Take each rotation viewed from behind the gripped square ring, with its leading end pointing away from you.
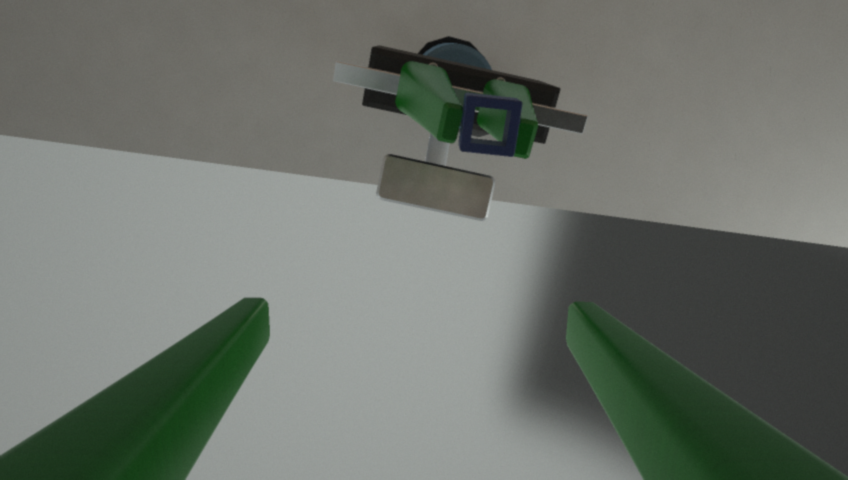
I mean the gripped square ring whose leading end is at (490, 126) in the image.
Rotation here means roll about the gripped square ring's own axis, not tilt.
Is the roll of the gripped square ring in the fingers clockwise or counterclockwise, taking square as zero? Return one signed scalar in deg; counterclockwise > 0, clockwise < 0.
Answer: -6
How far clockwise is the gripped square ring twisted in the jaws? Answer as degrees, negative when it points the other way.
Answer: 6
